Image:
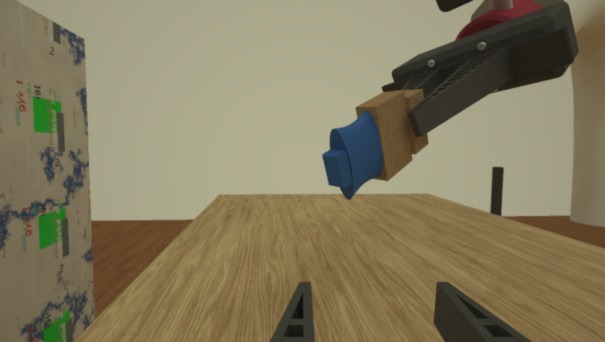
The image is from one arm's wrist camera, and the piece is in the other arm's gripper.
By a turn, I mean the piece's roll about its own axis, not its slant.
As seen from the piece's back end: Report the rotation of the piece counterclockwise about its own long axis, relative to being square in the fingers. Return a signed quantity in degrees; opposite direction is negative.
12
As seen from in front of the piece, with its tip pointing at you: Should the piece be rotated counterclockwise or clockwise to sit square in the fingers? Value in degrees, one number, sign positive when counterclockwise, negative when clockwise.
12
